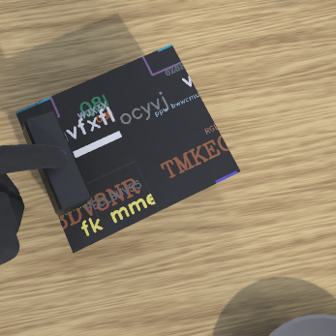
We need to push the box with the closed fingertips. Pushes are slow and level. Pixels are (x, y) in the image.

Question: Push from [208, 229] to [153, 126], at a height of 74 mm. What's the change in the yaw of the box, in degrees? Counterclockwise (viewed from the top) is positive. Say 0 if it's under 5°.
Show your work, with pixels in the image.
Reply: In the image, it goes mostly up.
The center of mass is at [125, 149]. Projected to the push's height, it's at [125, 144].
The push's line passes right of the center of mass.
Pushing up, right of the center of mass, turns it counterclockwise.
Answer: 25
